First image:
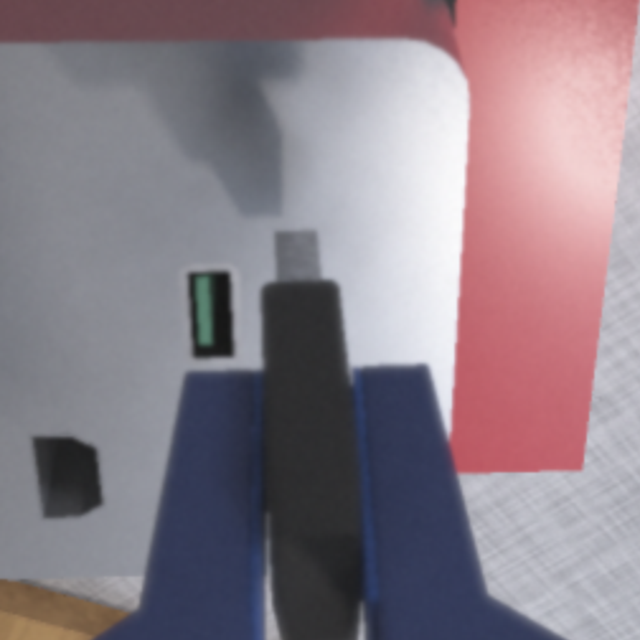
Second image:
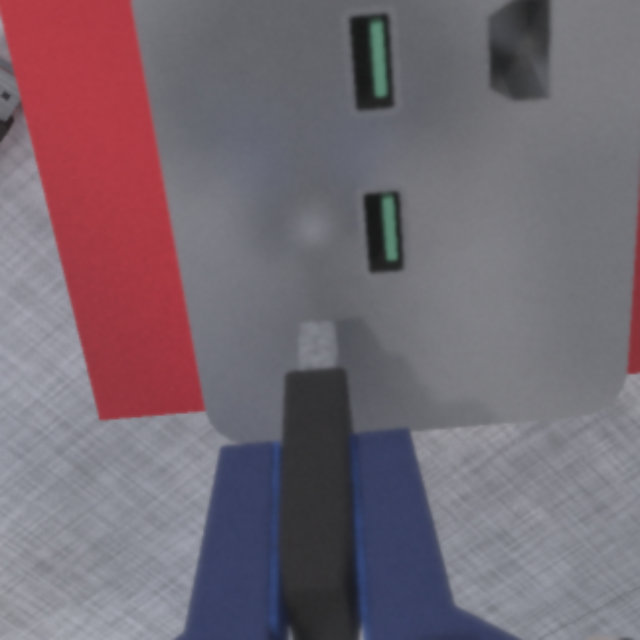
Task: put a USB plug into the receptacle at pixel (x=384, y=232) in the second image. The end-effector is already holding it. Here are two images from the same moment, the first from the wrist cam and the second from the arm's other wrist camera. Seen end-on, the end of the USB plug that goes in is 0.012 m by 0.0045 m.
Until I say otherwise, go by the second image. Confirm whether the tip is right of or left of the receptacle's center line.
left
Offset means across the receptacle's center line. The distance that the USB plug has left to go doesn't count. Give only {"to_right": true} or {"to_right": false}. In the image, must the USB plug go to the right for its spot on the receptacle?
{"to_right": true}
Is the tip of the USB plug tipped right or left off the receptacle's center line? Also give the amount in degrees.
right, 1 deg
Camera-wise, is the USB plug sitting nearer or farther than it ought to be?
farther
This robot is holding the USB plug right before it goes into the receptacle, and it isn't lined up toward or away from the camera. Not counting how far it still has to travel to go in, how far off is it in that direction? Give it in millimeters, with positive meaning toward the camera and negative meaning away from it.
-12.4 mm
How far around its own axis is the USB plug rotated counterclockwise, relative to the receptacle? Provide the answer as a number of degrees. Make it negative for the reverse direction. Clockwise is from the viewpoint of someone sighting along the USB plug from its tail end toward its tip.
1
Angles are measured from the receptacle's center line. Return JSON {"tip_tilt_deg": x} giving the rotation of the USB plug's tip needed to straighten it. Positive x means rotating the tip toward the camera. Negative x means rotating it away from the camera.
{"tip_tilt_deg": -3}
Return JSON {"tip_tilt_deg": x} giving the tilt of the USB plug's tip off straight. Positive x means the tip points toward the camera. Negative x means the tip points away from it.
{"tip_tilt_deg": 3}
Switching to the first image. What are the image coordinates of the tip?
(297, 278)
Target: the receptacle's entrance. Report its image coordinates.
(211, 315)
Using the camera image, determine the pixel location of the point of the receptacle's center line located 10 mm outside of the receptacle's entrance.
(208, 369)
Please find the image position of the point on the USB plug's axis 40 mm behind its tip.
(315, 540)
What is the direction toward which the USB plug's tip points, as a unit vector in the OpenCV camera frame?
[-0.08, -0.49, 0.87]
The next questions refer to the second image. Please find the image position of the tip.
(321, 356)
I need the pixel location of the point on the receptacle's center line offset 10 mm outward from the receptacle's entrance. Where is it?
(389, 269)
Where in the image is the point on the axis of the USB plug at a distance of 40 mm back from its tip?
(320, 583)
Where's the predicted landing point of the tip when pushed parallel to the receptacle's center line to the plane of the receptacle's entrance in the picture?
(320, 314)
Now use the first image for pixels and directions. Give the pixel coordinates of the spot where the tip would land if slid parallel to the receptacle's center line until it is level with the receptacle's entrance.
(296, 223)
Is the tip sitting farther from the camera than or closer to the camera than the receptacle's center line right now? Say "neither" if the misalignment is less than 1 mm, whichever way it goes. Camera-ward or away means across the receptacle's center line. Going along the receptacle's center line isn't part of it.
closer
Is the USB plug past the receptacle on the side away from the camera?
No
